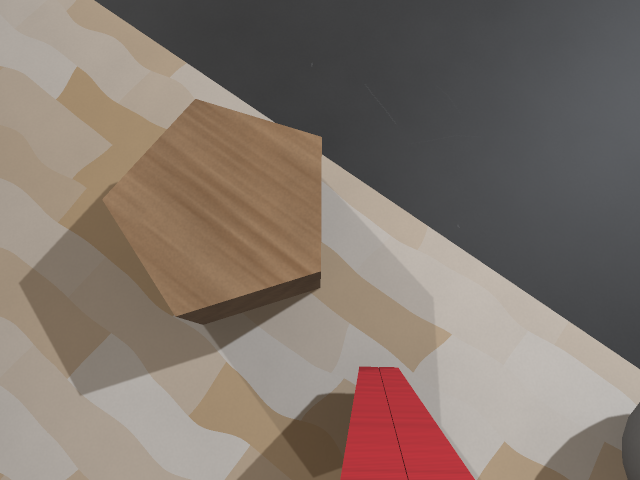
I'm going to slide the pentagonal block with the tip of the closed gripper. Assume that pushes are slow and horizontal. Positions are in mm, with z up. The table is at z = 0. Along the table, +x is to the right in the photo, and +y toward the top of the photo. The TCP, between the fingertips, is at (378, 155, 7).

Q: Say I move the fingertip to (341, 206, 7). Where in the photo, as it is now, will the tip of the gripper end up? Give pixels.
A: (263, 230)

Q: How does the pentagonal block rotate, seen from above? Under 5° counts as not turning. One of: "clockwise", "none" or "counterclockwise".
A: counterclockwise

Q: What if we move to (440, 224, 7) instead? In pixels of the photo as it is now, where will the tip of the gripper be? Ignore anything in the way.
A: (541, 182)

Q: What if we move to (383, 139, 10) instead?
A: (396, 442)
